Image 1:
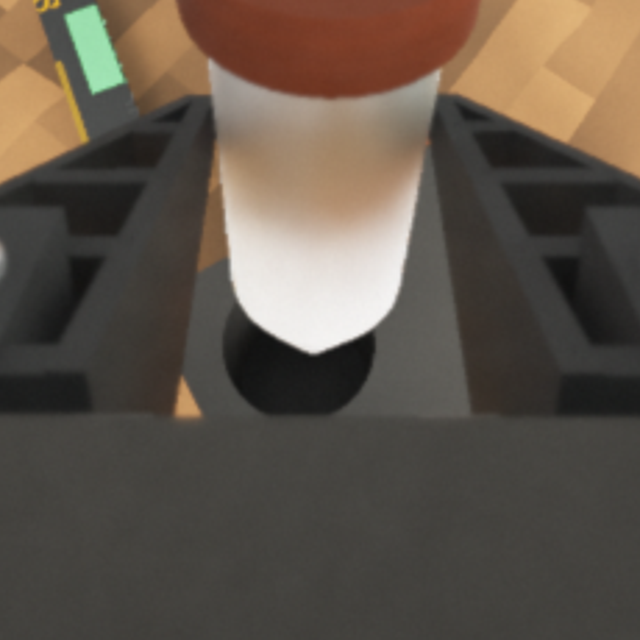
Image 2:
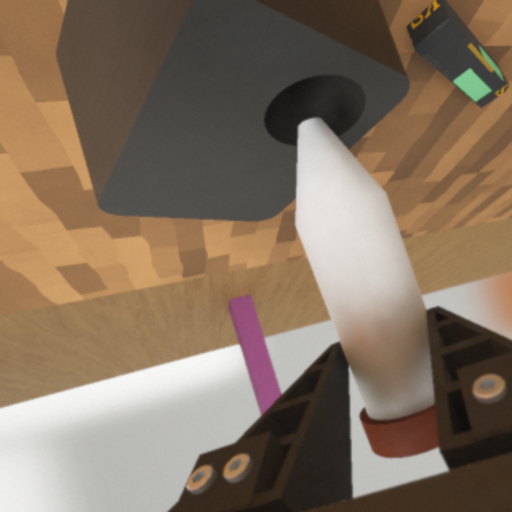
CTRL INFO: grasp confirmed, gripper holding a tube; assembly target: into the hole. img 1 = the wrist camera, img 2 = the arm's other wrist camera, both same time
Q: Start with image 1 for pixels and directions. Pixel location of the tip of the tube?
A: (313, 334)

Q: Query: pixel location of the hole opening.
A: (298, 342)

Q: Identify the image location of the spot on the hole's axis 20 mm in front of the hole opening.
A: (295, 316)

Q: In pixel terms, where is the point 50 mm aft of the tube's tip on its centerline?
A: (319, 174)

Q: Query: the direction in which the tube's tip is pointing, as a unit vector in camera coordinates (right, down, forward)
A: [-0.01, 0.63, 0.78]

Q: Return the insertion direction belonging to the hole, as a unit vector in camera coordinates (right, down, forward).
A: [0.02, 0.43, 0.90]

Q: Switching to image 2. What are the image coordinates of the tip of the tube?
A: (310, 123)

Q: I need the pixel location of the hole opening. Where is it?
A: (316, 114)

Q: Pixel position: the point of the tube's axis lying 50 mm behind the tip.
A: (371, 292)

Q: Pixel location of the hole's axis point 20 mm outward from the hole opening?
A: (339, 180)

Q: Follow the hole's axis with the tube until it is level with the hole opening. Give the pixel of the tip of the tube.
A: (309, 120)

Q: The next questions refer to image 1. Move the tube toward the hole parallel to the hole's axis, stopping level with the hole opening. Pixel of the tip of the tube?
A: (313, 335)

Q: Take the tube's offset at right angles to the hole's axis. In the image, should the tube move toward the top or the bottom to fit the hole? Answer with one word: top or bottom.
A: bottom

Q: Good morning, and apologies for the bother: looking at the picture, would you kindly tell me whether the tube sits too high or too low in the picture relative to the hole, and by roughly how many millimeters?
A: Too high, by 1 mm

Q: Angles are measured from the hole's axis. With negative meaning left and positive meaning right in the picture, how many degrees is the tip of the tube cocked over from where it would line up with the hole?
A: -2°

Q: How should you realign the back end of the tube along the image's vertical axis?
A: Tilt it down

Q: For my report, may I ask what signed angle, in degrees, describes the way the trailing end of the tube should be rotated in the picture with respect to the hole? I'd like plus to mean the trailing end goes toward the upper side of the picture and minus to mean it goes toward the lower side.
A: -14°

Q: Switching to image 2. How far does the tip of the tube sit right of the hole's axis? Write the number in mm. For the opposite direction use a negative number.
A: -2
